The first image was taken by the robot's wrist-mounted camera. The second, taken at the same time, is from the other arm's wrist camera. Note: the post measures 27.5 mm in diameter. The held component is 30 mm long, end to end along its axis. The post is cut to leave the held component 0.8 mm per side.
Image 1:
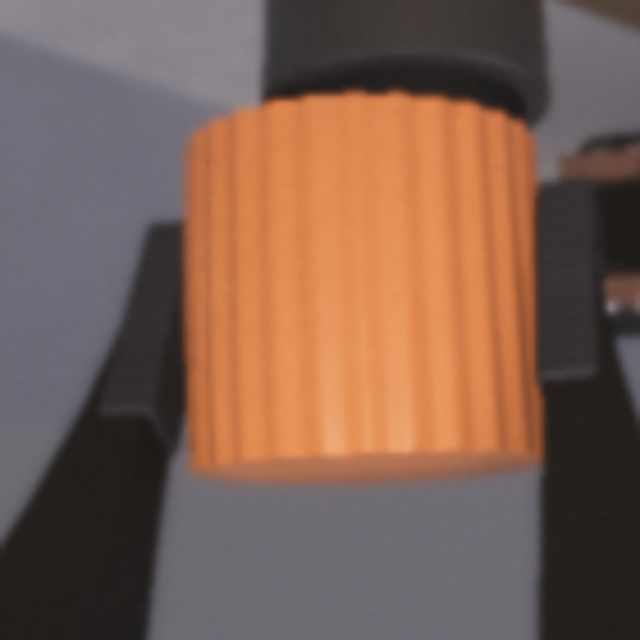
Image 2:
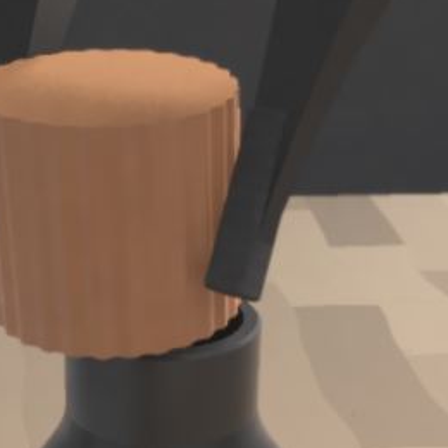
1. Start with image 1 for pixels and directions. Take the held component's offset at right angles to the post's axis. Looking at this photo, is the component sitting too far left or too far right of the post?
It's sitting too far left.

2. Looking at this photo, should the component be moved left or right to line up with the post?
It should be moved right.

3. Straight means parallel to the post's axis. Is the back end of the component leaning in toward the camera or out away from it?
away

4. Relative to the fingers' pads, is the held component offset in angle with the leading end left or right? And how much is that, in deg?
1 deg right

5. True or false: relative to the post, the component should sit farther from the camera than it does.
False
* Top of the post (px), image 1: (406, 113)
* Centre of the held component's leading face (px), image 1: (360, 152)
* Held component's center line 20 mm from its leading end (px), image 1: (368, 357)
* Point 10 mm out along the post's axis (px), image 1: (410, 214)
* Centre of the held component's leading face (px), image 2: (117, 300)
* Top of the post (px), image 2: (163, 315)
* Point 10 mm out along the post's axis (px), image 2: (164, 247)
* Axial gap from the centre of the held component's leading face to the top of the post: 2 mm
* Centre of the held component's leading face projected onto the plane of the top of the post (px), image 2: (117, 314)
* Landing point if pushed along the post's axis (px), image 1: (360, 131)
